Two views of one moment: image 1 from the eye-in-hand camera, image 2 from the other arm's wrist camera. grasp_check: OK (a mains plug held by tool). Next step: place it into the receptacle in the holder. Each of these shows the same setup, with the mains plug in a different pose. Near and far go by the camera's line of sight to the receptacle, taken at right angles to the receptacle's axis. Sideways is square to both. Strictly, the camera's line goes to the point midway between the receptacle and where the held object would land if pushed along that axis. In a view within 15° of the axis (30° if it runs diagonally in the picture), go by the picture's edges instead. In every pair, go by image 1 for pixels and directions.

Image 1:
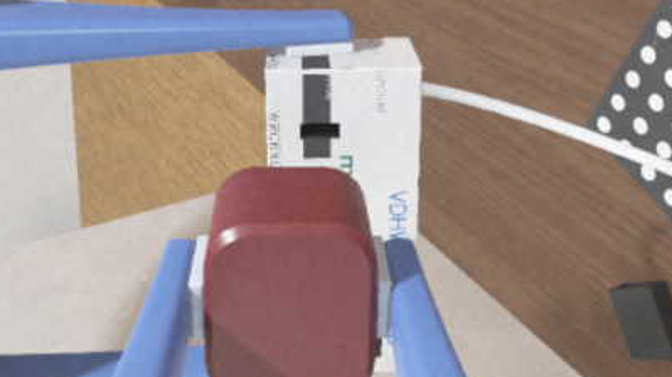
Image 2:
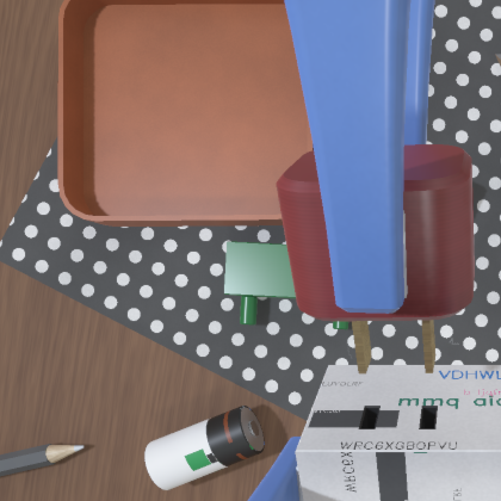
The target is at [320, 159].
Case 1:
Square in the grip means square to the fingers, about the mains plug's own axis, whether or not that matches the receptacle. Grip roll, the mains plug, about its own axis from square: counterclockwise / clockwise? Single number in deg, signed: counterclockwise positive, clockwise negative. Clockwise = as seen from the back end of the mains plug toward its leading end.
0
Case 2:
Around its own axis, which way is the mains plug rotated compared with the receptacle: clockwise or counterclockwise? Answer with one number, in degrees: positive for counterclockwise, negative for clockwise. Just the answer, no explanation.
-1
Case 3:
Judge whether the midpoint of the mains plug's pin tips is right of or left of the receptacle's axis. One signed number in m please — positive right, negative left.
-0.0066
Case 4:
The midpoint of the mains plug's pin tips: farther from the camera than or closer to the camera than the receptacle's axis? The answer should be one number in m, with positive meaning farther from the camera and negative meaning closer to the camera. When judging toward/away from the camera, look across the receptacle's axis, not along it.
0.0013

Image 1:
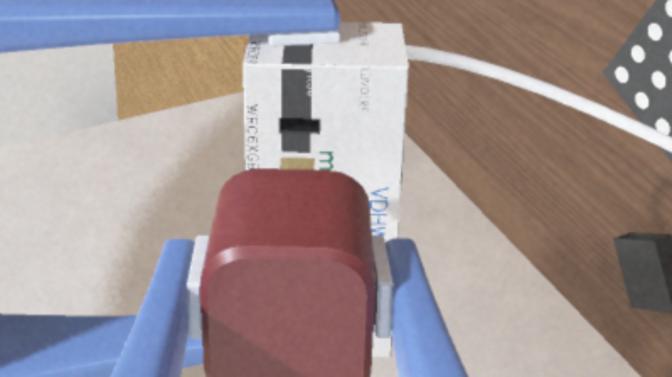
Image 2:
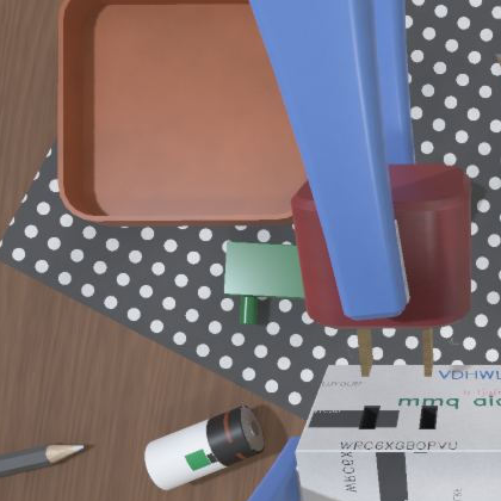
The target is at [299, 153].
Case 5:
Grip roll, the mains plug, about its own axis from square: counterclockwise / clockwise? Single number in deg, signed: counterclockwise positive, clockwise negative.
0
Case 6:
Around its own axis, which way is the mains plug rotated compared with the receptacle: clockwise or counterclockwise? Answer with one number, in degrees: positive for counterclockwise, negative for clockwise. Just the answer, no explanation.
0
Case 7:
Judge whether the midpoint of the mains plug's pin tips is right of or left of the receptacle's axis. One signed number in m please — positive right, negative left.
0.0002
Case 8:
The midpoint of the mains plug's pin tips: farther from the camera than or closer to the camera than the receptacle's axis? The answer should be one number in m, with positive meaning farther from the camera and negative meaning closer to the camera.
0.0005

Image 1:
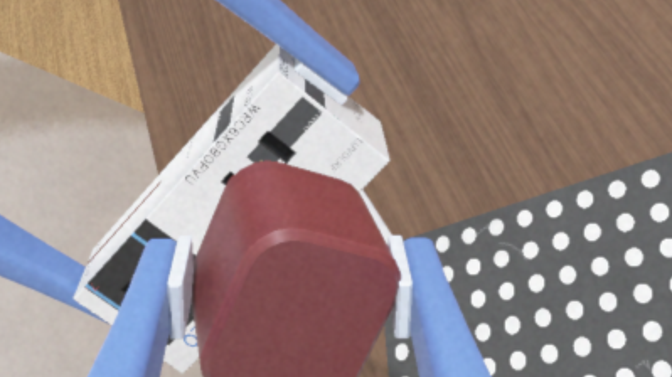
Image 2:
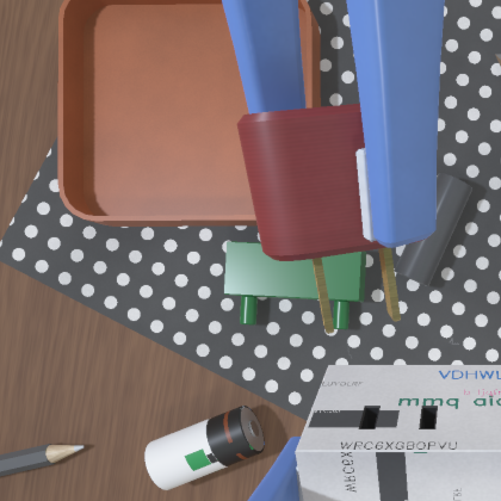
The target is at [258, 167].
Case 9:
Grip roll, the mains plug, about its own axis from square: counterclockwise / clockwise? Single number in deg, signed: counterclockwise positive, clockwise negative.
-22
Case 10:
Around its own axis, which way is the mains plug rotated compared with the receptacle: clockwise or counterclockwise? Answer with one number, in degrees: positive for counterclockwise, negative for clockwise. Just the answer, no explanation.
18
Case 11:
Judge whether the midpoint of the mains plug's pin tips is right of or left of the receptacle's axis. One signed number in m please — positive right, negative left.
0.0011
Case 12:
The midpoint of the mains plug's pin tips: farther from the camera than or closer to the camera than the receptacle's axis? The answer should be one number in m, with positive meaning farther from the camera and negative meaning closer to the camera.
-0.0060

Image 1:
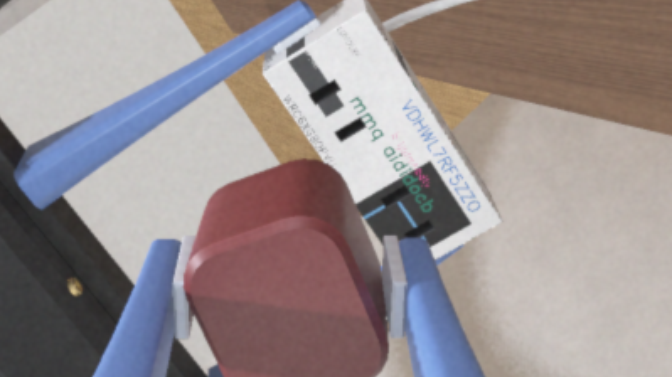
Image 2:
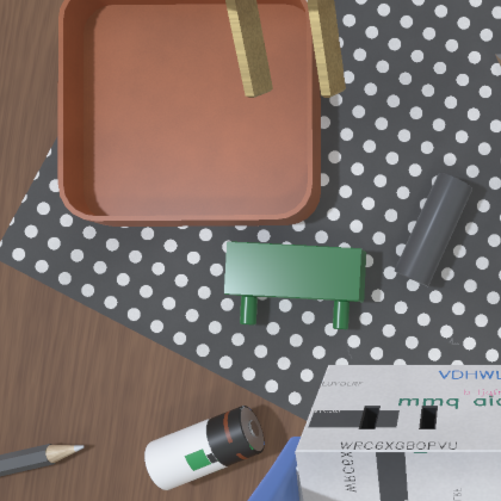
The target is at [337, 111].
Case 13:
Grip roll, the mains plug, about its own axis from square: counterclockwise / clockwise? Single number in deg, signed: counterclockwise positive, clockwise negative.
22
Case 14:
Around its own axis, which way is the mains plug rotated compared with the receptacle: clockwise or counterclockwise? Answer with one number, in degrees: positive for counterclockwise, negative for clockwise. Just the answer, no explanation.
-11
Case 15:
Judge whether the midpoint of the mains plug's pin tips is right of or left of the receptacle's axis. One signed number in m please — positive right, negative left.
-0.0100
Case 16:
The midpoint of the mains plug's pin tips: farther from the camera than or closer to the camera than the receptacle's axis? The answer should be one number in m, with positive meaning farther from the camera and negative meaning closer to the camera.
-0.0080

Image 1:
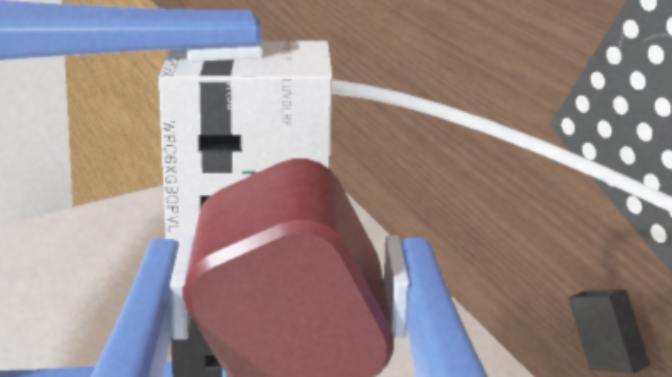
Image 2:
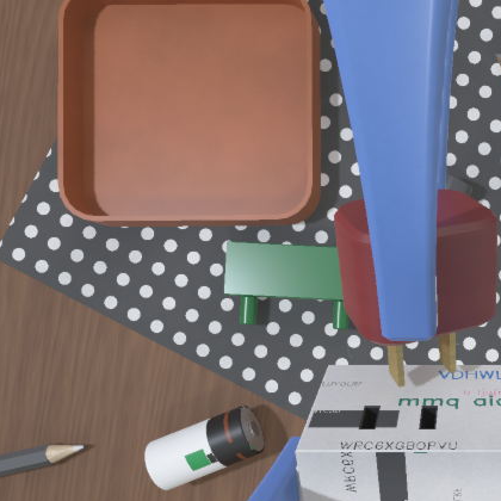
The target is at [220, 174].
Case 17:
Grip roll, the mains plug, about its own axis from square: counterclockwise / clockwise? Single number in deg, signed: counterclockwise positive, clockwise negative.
26
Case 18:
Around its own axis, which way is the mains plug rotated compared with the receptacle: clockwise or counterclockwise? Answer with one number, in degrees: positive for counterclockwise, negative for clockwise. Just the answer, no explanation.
26
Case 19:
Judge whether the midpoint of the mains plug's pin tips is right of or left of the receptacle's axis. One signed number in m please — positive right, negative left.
0.0137
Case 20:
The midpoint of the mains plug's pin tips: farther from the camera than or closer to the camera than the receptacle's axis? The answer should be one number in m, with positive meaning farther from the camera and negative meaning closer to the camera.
0.0030

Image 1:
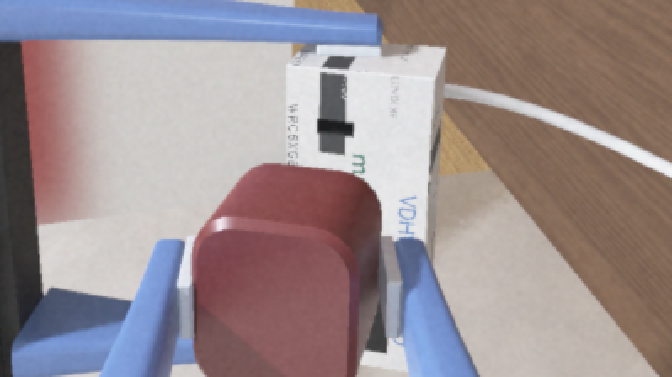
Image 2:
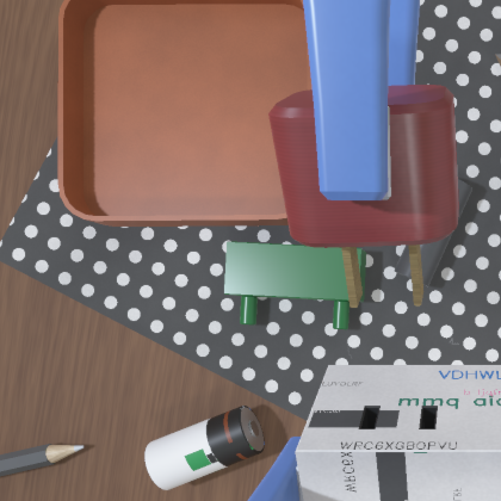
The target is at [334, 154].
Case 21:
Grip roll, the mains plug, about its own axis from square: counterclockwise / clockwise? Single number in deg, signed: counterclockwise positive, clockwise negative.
-1
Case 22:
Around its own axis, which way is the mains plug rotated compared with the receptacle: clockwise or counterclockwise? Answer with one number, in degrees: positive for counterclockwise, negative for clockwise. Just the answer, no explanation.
0
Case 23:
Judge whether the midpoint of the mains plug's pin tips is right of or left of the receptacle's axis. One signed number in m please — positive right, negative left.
0.0036
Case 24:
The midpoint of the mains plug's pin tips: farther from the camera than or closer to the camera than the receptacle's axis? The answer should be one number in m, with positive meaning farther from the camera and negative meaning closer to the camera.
-0.0030
